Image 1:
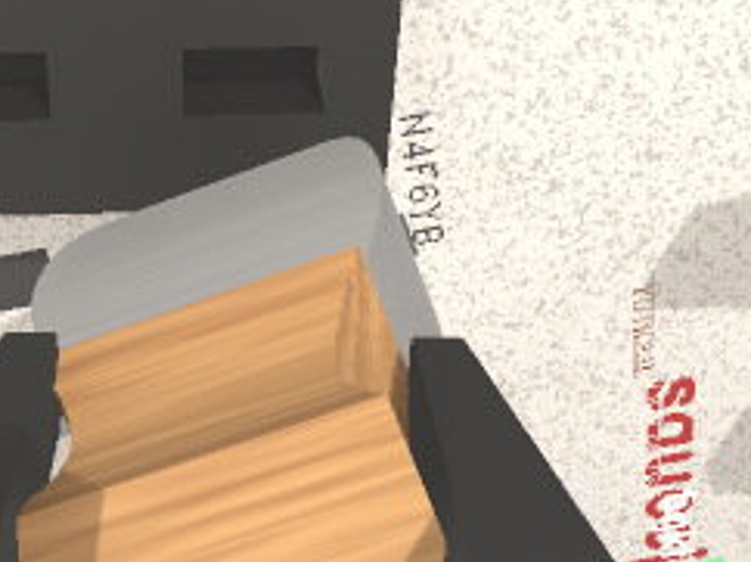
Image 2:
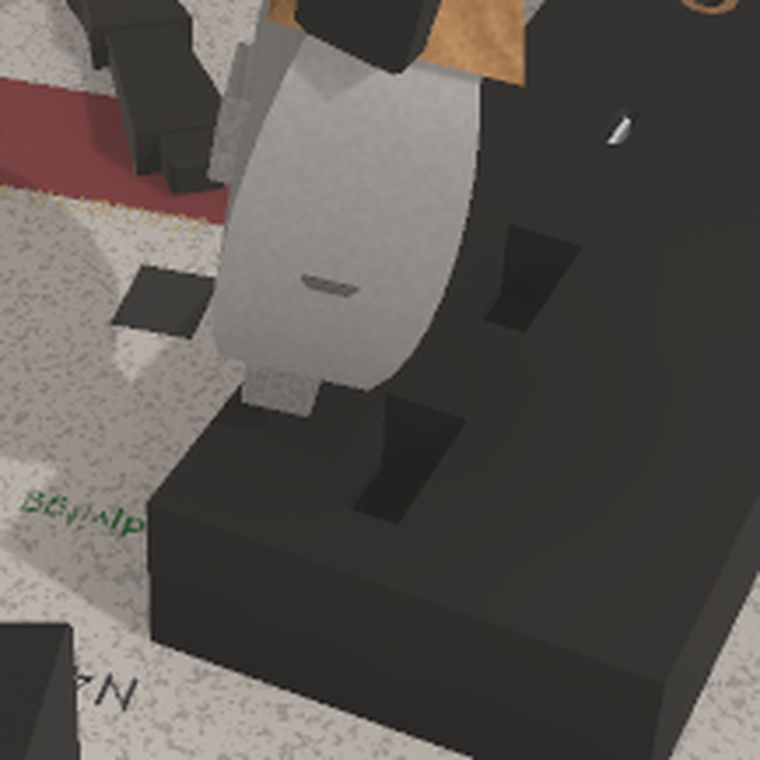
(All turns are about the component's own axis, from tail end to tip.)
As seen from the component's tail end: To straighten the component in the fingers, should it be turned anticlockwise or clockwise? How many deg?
22° clockwise
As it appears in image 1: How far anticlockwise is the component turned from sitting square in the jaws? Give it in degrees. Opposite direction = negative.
22
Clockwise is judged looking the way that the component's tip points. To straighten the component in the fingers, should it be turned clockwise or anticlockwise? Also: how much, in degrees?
22° clockwise
